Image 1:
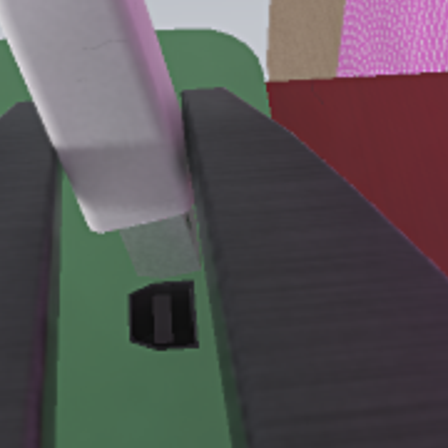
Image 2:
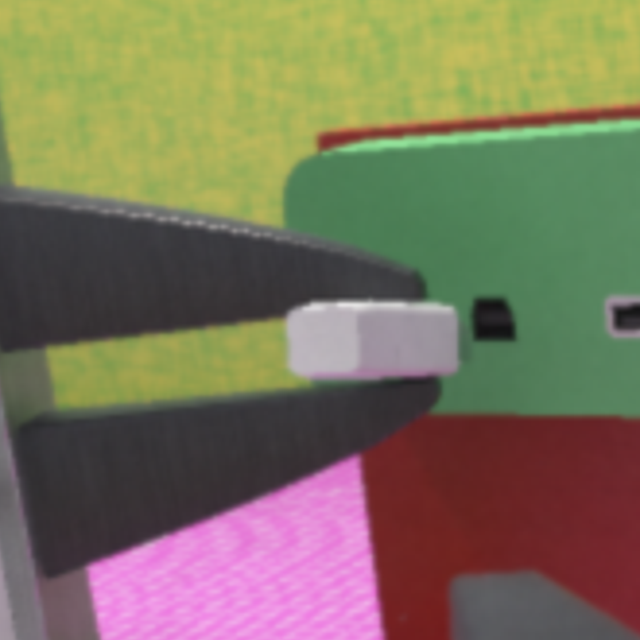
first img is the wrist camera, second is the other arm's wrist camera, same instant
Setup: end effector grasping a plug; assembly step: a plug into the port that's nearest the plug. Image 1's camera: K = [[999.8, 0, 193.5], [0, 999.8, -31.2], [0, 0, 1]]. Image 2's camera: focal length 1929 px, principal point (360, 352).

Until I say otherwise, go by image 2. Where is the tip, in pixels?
(450, 341)
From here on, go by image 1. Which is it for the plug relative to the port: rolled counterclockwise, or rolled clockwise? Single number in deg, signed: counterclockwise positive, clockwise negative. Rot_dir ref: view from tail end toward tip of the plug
2
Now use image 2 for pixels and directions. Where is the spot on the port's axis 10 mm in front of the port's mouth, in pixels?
(463, 330)
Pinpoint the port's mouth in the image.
(492, 319)
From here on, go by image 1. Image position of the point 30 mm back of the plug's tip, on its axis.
(93, 52)
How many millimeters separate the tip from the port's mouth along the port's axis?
14.6 mm
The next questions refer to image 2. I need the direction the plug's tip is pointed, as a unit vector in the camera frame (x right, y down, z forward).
[0.45, 0.00, 0.89]
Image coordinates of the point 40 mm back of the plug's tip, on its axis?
(345, 340)
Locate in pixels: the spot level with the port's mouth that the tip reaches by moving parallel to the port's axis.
(493, 324)
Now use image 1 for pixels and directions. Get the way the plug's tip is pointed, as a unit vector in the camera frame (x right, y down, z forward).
[0.23, 0.80, 0.55]
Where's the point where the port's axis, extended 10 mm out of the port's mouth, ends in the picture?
(160, 272)
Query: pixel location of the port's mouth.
(162, 315)
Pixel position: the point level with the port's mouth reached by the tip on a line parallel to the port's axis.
(170, 314)
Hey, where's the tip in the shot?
(168, 250)
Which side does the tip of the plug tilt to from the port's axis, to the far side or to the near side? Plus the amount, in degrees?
near side, 9°
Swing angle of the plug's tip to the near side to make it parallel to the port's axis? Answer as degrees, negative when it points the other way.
-9
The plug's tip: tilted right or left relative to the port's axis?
right
